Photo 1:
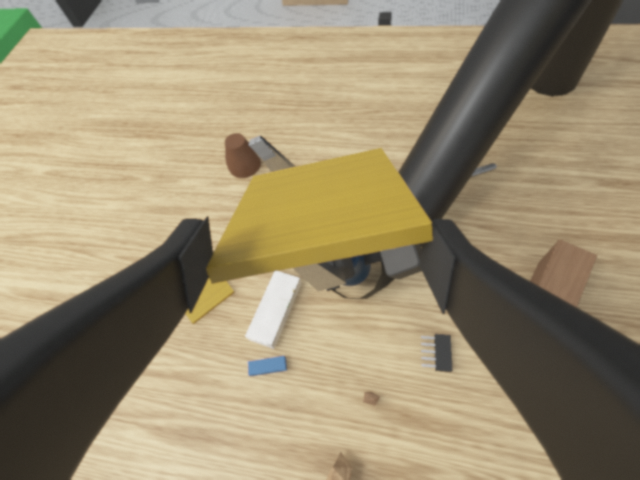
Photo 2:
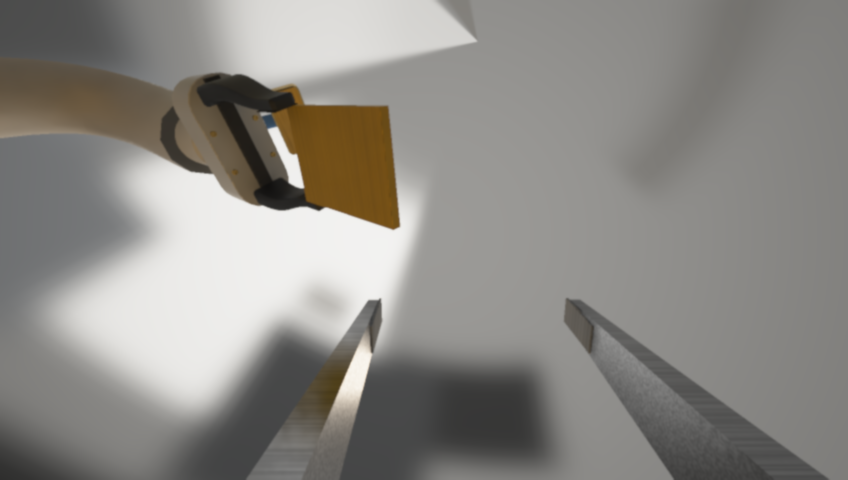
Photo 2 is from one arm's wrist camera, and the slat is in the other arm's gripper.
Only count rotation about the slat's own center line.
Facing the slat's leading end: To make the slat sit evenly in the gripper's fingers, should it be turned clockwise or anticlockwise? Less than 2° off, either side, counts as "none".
anticlockwise
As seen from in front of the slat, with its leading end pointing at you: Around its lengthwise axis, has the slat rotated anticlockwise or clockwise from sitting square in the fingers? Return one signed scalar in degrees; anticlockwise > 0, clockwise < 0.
-13
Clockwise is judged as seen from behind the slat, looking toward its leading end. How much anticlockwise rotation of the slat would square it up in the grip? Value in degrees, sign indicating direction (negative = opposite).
-13
